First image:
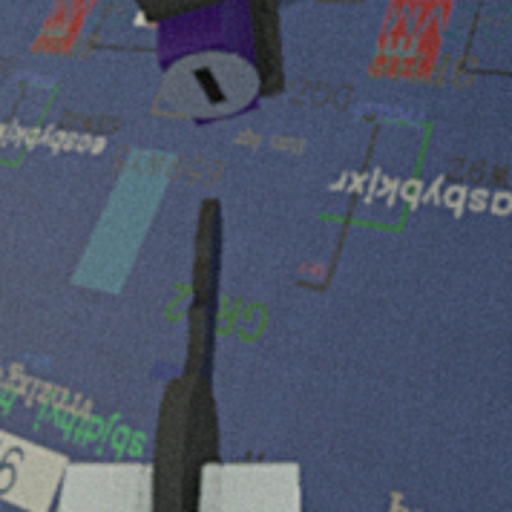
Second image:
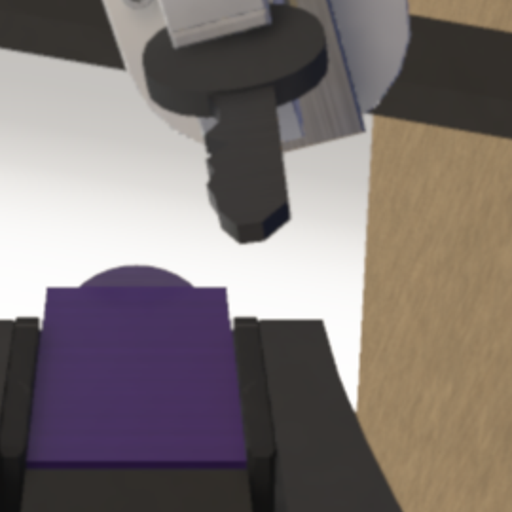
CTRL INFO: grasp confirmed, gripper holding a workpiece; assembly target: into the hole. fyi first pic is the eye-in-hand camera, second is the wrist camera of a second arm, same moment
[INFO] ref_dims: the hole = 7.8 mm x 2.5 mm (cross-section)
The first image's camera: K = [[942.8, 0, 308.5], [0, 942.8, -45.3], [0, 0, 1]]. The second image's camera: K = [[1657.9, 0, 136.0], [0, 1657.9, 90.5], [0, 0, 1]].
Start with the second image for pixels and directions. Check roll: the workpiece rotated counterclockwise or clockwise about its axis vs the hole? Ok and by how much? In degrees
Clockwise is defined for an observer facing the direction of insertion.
Clockwise, 10°

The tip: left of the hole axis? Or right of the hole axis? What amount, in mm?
Right, 10 mm

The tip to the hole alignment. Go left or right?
Left

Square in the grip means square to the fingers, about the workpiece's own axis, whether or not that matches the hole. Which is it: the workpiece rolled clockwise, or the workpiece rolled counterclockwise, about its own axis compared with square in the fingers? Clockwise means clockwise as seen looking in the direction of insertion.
Counterclockwise

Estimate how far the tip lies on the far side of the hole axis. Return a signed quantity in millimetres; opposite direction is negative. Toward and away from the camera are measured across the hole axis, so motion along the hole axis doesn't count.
-3

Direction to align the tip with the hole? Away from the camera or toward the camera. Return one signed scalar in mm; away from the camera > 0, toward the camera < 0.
3

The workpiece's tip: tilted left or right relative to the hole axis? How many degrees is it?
Left, 1°

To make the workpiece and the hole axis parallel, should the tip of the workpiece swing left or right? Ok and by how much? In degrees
Right, 1°

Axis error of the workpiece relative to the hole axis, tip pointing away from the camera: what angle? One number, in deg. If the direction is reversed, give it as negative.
7

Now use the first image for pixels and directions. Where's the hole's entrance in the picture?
(210, 86)

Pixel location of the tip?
(212, 202)

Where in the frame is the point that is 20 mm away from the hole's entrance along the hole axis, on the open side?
(216, 210)

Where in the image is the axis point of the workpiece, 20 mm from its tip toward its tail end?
(199, 349)

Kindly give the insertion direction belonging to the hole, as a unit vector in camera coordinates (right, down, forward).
[-0.12, -0.65, 0.75]

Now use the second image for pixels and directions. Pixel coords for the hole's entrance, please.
(136, 337)

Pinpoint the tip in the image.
(250, 233)

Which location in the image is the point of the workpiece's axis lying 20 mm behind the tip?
(240, 122)

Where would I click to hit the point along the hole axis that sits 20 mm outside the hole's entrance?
(136, 231)

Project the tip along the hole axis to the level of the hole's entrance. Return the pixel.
(259, 293)

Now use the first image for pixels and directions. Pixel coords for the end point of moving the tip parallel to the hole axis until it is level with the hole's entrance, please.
(208, 136)

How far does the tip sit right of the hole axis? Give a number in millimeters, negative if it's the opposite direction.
-1

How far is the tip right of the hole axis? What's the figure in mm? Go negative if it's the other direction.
-1

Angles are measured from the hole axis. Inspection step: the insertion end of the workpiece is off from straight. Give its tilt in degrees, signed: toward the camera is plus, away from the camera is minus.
3°
